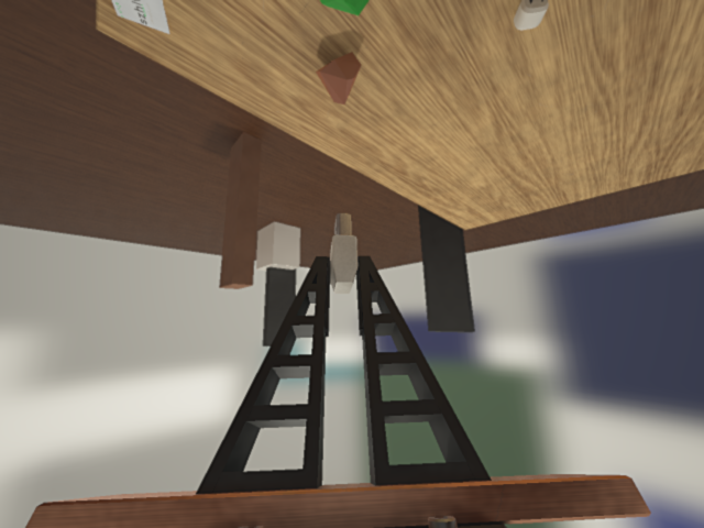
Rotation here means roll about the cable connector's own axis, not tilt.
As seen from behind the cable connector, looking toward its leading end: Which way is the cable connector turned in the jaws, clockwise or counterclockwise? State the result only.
clockwise

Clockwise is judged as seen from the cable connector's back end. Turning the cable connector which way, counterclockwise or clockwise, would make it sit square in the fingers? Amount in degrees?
7 deg counterclockwise
